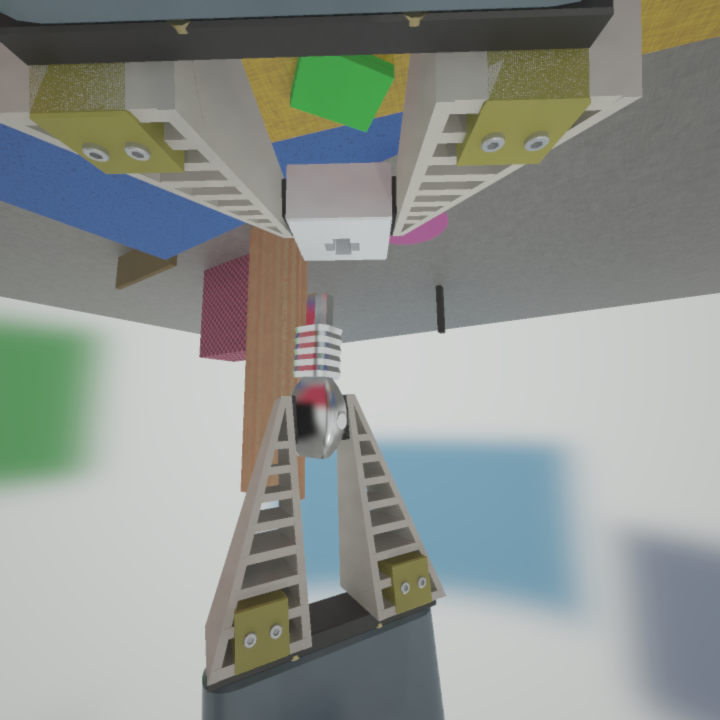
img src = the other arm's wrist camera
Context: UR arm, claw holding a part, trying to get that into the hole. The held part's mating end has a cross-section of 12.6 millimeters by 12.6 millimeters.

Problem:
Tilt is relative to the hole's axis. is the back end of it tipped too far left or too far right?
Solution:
left
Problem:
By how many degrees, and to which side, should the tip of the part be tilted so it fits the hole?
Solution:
1.8° to the left
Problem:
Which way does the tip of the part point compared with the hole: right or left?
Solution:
Right
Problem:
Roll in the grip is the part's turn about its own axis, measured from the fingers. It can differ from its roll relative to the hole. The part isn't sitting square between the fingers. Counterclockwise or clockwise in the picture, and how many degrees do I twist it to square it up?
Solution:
Counterclockwise, 31.3°
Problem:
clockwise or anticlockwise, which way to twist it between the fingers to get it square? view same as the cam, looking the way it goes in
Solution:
anticlockwise
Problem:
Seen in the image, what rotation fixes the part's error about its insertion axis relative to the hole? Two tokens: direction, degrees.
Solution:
clockwise 31.5
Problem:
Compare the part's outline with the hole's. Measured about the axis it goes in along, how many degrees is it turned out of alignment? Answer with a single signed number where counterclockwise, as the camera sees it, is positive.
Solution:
+31.5 degrees
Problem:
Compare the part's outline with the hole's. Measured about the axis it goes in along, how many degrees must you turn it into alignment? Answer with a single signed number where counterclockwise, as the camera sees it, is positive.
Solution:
-31.5 degrees
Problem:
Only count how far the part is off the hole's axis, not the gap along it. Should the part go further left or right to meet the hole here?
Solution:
right
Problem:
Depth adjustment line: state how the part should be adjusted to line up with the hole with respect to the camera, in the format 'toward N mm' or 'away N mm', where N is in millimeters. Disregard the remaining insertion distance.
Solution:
toward 25.0 mm
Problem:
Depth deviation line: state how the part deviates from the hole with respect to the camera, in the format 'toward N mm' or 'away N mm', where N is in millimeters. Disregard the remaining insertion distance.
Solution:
away 25.0 mm
